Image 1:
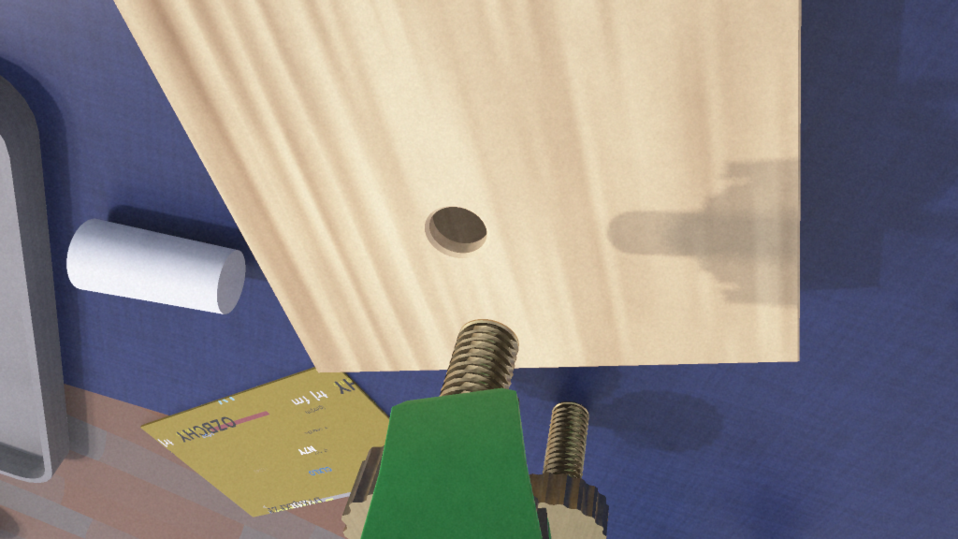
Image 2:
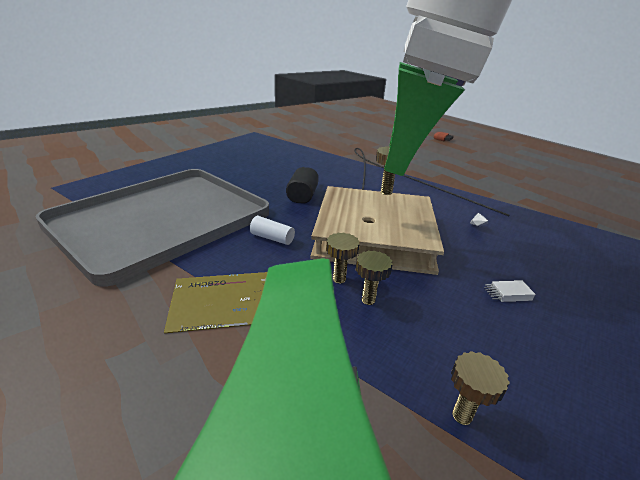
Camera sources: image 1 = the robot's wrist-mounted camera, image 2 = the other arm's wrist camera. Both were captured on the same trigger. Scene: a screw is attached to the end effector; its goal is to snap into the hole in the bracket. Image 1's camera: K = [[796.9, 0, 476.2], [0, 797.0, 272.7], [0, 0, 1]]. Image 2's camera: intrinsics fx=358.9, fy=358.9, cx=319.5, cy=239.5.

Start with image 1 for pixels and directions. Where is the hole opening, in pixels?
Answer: [457, 232]

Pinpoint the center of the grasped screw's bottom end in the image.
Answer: [489, 339]

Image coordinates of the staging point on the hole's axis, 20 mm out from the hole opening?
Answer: [431, 307]

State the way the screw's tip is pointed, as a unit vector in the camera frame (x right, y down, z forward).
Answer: [0.21, -0.67, 0.71]

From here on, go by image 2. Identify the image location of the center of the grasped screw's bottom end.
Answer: [386, 192]

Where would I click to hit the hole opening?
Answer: [369, 219]

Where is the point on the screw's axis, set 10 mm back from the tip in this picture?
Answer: [388, 181]

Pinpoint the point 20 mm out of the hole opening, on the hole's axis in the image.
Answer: [371, 198]

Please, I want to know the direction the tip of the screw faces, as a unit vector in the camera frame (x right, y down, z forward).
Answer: [-0.03, 0.84, 0.54]

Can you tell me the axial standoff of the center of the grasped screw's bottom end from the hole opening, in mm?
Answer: 27.2

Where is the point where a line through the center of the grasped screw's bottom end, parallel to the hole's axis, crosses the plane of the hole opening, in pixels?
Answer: [381, 221]

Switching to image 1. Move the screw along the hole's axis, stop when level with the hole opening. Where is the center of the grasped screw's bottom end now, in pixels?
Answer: [516, 231]

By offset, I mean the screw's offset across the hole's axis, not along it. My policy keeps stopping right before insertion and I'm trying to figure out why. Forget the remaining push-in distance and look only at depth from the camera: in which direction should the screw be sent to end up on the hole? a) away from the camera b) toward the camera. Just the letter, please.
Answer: a

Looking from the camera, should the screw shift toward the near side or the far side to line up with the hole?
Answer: Far side

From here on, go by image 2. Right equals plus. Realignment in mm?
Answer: -11.3 mm

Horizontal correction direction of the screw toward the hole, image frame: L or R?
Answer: L
